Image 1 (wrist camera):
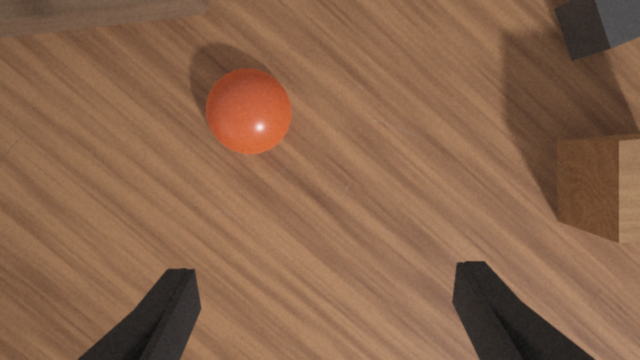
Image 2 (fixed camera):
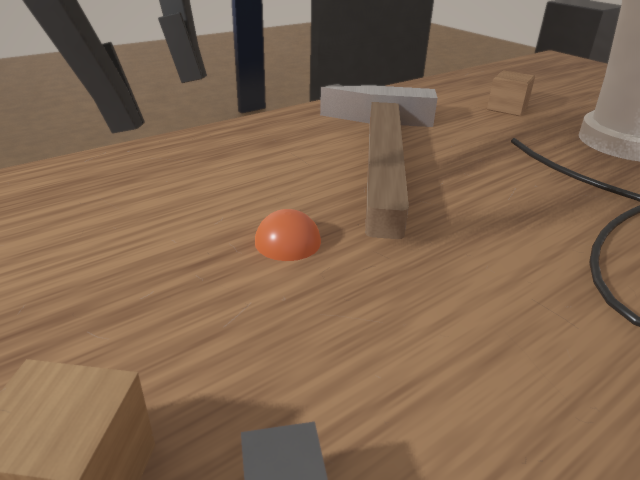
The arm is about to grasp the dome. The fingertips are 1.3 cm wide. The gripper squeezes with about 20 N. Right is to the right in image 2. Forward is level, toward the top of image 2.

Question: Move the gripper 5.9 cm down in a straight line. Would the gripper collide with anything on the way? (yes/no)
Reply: no
